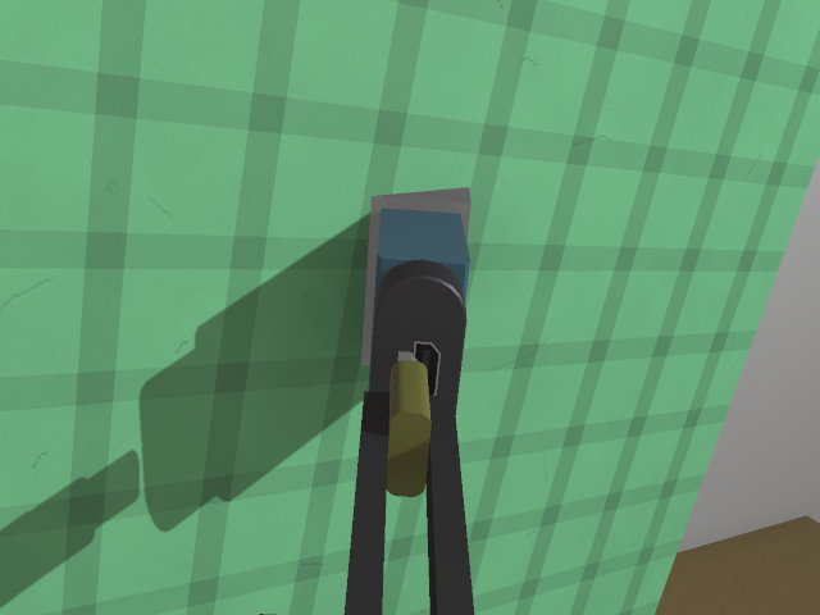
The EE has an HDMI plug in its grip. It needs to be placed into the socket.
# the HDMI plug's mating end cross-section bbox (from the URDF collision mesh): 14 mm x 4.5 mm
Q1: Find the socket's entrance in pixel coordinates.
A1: (425, 373)
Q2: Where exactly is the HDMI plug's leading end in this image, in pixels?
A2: (406, 380)
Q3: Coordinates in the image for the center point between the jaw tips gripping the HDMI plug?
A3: (407, 409)
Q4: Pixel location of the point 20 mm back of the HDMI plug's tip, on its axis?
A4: (407, 422)
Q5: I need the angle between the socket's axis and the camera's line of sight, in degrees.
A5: 27.6
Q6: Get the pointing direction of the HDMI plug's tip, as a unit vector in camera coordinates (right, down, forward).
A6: [-0.01, -0.37, 0.93]
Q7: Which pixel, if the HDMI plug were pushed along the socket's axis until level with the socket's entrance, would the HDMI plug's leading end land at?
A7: (406, 373)
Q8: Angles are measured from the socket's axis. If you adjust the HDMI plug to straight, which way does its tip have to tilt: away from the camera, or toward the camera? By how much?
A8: Toward the camera, 2.4 degrees
